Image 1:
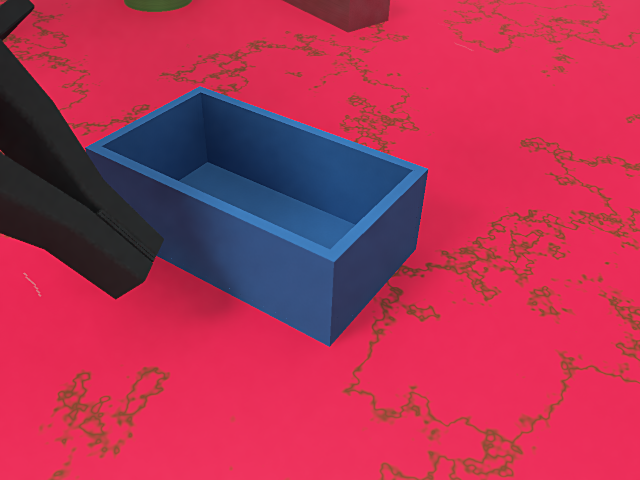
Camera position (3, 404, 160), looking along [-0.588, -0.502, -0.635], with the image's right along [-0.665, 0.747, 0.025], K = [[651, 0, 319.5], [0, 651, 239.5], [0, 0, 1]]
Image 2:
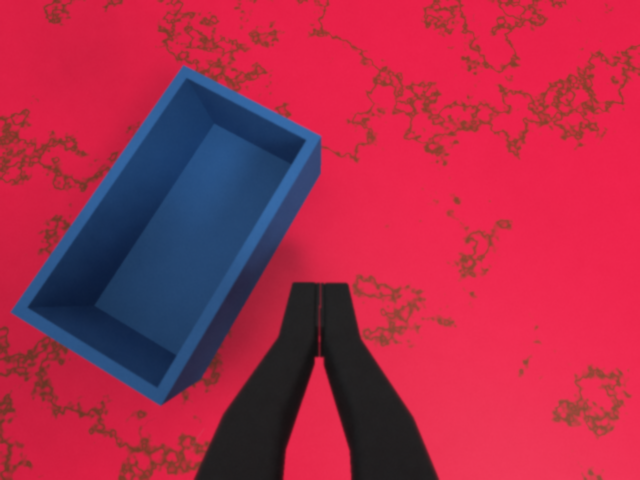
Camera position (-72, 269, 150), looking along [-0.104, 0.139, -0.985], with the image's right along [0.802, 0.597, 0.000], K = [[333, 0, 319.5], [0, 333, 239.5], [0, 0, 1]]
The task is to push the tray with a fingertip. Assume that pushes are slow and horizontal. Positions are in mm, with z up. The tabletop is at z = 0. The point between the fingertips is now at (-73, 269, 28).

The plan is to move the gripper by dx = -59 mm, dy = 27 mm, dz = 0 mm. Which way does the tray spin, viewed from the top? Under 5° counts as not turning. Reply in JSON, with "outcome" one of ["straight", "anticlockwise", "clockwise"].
{"outcome": "anticlockwise"}

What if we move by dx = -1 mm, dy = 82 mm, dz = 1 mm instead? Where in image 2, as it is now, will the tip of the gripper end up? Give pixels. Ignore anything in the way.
(443, 124)

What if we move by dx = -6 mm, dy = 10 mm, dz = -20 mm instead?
(323, 270)

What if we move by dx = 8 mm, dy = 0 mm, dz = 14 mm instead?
(339, 311)

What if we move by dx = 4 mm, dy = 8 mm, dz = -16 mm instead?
(340, 288)
